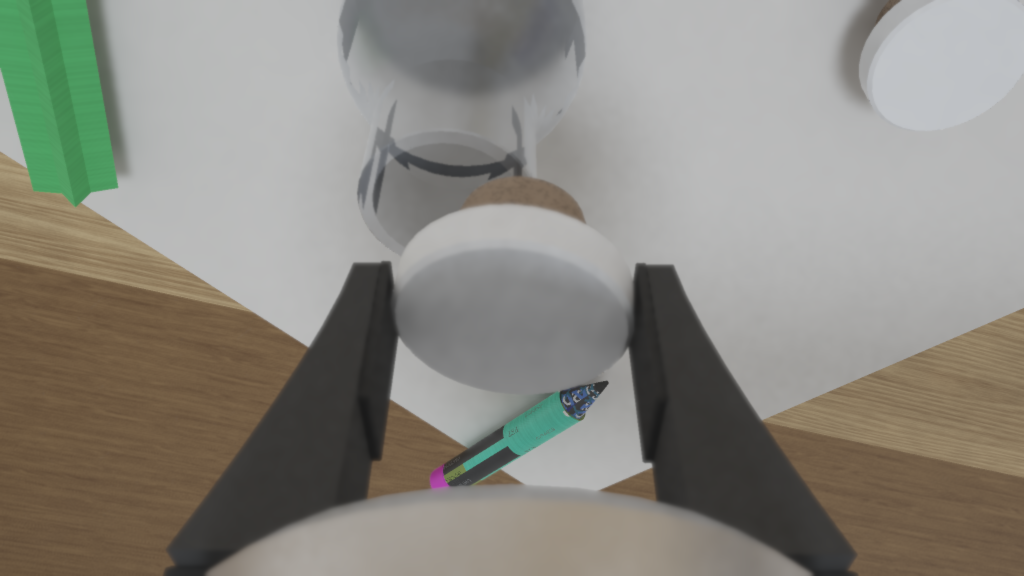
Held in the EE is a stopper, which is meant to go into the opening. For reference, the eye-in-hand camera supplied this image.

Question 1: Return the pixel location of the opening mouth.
(447, 205)
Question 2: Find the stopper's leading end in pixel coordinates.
(522, 223)
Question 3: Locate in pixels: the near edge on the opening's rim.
(447, 143)
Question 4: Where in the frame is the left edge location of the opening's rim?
(372, 201)
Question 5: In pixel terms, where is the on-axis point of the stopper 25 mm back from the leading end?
(510, 326)
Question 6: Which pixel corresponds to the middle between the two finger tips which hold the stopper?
(513, 294)
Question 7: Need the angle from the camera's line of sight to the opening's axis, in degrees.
39°
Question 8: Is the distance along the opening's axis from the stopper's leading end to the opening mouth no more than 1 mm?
no
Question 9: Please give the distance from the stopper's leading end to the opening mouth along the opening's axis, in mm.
9.7 mm
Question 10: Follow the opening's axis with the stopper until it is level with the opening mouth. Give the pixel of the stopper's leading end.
(522, 192)
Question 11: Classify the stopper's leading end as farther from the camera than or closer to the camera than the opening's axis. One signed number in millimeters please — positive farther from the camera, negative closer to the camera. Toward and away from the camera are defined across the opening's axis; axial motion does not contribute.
-4.3
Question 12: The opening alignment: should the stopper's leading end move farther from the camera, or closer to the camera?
farther
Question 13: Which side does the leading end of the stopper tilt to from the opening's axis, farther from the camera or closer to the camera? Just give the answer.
closer
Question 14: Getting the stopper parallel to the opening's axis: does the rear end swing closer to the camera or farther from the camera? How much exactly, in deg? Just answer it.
closer, 4°
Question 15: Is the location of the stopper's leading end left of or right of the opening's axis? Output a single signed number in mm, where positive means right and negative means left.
14.8
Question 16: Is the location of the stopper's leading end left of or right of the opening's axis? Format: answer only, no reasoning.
right
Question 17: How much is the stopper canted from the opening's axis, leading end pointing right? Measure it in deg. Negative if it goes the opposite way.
4
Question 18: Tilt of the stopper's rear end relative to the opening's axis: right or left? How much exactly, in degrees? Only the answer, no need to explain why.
left, 4°
